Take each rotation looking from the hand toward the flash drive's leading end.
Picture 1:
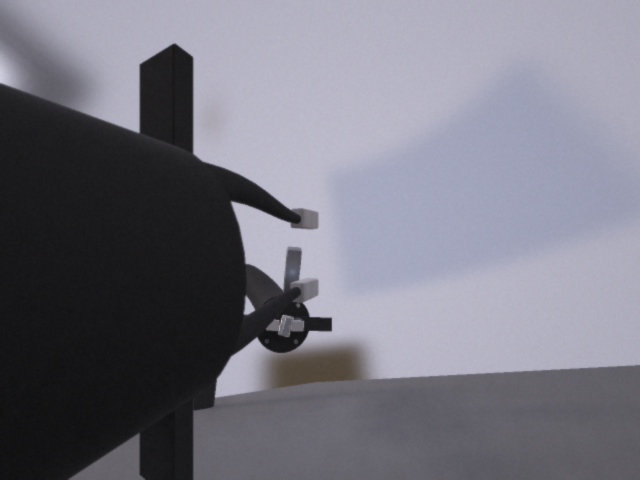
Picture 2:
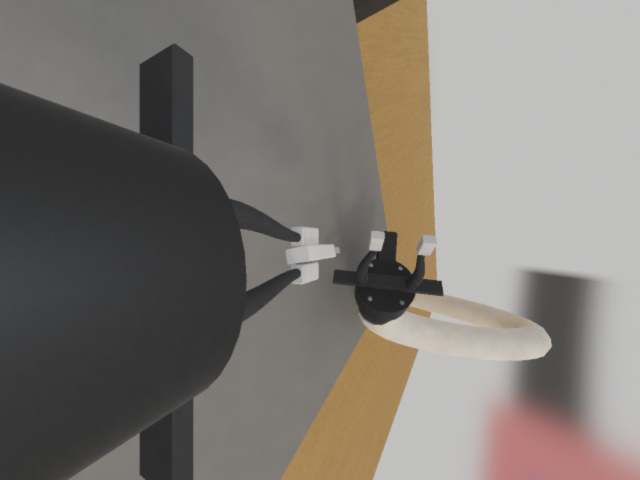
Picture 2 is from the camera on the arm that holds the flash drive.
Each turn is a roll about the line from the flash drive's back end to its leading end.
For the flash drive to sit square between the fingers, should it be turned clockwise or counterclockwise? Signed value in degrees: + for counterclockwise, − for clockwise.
-11
